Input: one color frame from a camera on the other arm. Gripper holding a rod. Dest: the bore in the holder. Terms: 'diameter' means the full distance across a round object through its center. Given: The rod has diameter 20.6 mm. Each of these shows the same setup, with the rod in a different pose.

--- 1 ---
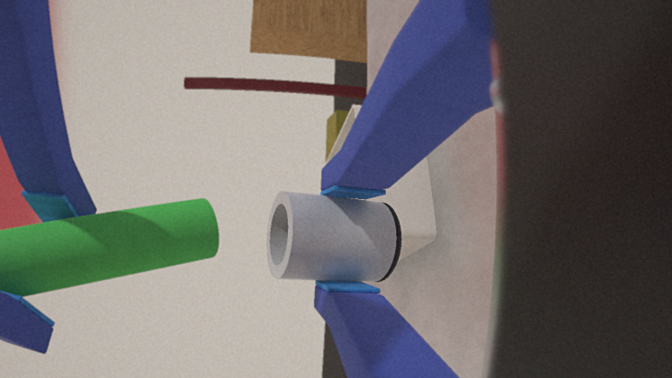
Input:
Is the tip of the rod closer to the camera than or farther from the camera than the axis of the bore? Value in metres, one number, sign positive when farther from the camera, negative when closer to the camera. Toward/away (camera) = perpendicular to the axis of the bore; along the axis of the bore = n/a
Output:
0.0069
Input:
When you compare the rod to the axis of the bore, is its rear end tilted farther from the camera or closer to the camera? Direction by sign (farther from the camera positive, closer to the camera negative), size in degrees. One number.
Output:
-16
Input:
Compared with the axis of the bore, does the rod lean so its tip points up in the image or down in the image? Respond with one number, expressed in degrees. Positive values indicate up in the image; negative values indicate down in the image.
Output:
13
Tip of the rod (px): (206,228)
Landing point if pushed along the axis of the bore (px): (272,233)
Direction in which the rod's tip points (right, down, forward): [0.81, -0.16, 0.56]

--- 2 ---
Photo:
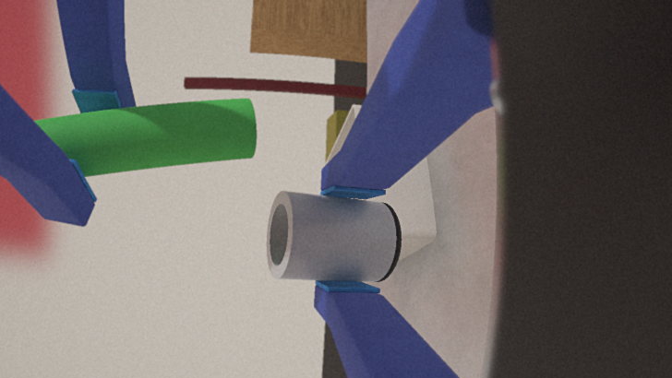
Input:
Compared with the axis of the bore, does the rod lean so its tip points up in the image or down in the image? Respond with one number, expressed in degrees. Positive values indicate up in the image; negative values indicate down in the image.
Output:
12
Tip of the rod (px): (248,128)
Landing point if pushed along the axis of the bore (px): (286,133)
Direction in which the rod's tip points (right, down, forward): [0.94, -0.13, 0.32]

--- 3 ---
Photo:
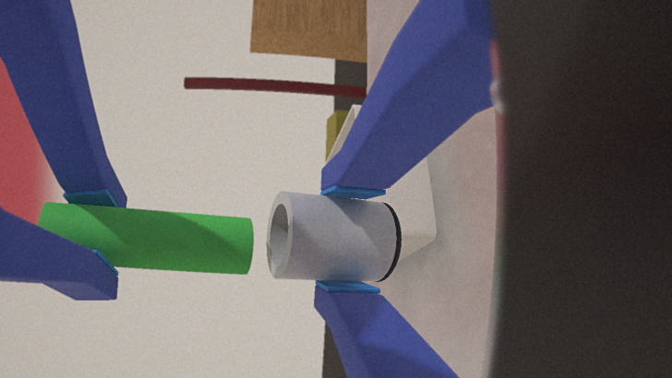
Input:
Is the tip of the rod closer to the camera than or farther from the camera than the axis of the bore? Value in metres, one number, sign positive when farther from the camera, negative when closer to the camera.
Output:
0.0119
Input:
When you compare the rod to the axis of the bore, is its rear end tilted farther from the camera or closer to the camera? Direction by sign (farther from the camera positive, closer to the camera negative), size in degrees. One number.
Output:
0
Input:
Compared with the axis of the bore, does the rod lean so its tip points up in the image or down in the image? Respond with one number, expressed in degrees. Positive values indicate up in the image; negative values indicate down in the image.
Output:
0
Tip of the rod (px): (247,246)
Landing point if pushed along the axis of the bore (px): (268,247)
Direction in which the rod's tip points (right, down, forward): [0.94, 0.07, 0.33]

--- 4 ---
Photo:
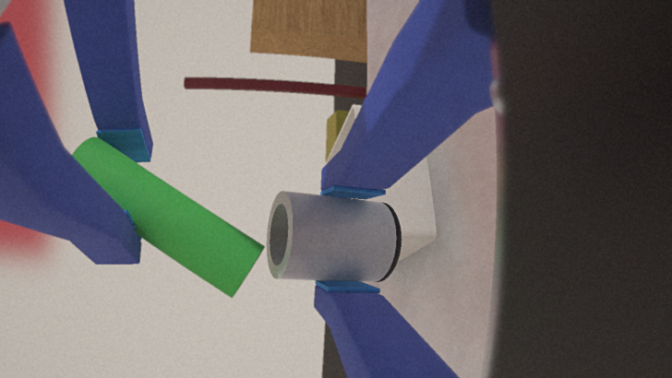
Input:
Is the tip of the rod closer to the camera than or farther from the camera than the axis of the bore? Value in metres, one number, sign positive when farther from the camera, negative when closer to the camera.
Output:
0.0008
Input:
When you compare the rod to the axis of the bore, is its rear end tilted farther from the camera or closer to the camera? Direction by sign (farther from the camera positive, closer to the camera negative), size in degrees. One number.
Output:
16
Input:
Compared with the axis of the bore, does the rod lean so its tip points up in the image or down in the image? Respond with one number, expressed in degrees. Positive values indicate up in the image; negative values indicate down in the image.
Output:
-29
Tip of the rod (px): (248,272)
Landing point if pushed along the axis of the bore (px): (275,273)
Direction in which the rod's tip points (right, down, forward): [0.84, 0.54, 0.02]

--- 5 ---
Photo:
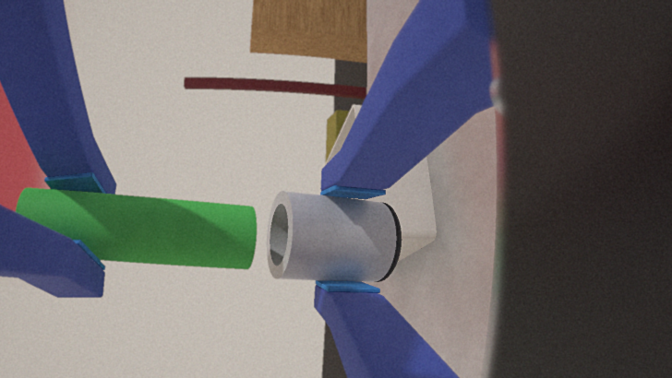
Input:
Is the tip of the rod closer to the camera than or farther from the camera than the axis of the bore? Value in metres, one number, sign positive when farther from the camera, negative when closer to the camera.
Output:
-0.0030
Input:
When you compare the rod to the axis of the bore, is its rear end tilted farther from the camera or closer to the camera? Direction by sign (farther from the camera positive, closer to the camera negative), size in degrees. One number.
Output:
0
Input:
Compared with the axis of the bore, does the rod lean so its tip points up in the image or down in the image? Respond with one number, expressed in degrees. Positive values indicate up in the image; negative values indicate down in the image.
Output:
0
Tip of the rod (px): (249,237)
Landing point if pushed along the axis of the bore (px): (280,240)
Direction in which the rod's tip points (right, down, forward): [0.94, 0.07, 0.33]
